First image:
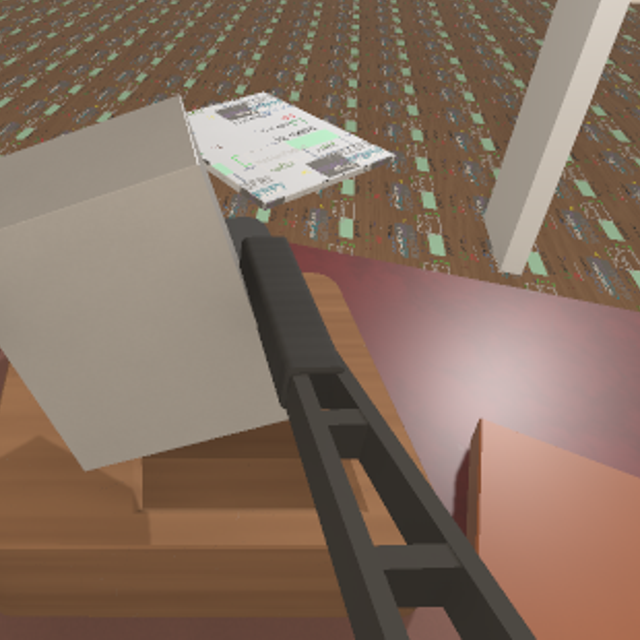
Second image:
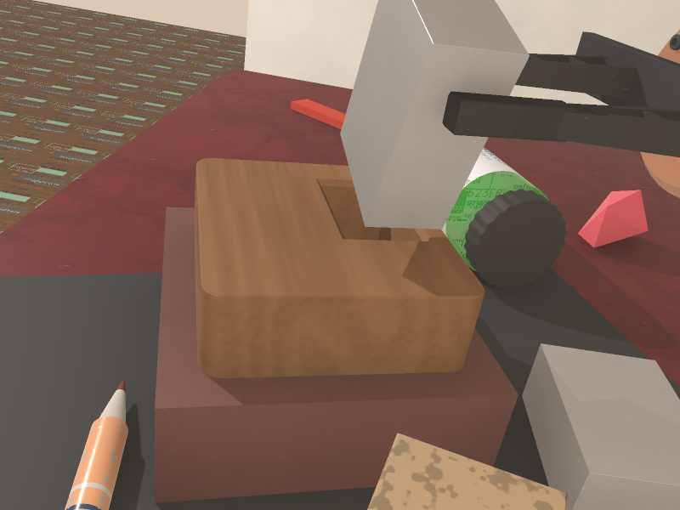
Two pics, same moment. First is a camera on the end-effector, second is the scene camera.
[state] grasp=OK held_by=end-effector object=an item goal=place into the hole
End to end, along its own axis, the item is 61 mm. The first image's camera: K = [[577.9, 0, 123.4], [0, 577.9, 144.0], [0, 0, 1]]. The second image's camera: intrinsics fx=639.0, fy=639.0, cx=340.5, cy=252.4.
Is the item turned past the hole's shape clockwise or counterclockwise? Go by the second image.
counterclockwise

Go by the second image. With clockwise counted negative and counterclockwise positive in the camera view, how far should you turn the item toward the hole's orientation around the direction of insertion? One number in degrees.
-2°

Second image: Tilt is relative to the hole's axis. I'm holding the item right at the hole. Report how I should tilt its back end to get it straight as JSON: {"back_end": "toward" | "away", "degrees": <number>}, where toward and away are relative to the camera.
{"back_end": "away", "degrees": 18}

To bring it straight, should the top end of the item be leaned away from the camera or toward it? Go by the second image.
Lean it 18 degrees away from the camera.

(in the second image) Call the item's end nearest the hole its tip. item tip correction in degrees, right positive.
8

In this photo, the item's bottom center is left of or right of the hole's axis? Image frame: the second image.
Right

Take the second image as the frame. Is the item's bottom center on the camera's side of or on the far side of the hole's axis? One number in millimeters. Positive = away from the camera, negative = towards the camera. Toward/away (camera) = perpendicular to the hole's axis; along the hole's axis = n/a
-14

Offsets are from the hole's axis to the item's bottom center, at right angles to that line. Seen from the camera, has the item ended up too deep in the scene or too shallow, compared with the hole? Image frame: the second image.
Too shallow
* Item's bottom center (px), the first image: (178, 392)
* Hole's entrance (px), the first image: (238, 443)
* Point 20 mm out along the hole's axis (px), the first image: (246, 383)
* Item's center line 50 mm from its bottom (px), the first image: (90, 215)
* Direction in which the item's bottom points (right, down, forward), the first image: [0.35, 0.82, 0.46]
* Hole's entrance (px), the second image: (370, 207)
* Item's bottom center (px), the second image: (388, 179)
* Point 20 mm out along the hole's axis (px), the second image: (379, 153)
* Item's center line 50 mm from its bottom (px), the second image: (441, 40)
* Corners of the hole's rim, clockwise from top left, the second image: (321, 180), (388, 184), (425, 238), (347, 236)
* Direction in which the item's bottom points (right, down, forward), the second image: [-0.23, 0.65, 0.73]
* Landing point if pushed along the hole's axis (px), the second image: (379, 226)
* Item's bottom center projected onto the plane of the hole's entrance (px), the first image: (176, 442)

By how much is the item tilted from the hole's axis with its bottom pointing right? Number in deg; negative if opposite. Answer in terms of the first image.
19

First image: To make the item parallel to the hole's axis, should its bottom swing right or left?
Left

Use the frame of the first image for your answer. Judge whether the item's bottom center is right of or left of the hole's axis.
Left

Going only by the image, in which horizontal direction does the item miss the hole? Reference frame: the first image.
Leftward
